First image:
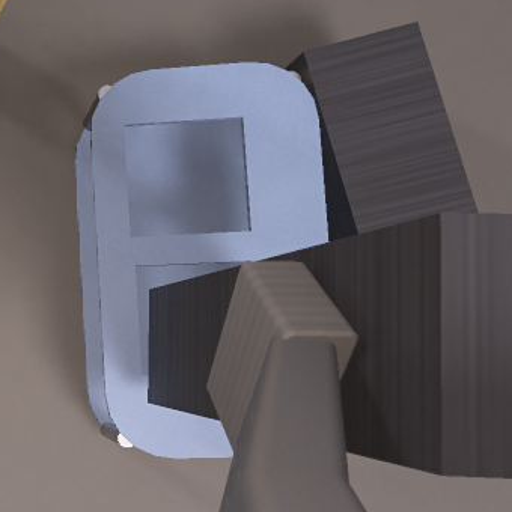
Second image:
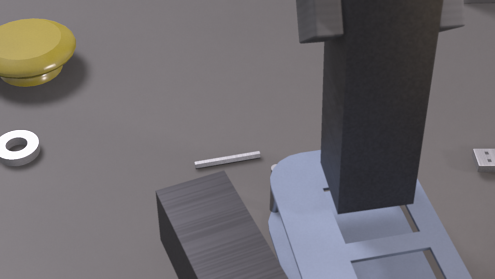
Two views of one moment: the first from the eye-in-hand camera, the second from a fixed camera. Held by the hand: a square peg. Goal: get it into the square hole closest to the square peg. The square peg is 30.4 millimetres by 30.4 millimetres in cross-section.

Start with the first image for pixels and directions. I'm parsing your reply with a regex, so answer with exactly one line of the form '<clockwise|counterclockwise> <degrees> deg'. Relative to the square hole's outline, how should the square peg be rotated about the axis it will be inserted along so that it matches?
counterclockwise 4 deg
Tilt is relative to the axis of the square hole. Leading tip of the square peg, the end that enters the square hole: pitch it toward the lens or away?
Away
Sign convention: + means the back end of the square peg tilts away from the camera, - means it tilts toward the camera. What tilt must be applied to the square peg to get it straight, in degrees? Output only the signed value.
-2
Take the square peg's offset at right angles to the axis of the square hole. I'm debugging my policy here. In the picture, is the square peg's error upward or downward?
Downward
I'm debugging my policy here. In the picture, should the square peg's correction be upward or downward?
Upward
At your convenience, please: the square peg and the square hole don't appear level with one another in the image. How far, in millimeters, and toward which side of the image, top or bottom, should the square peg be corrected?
Toward the top, 8.2 mm
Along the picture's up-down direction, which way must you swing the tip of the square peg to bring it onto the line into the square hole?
Downward
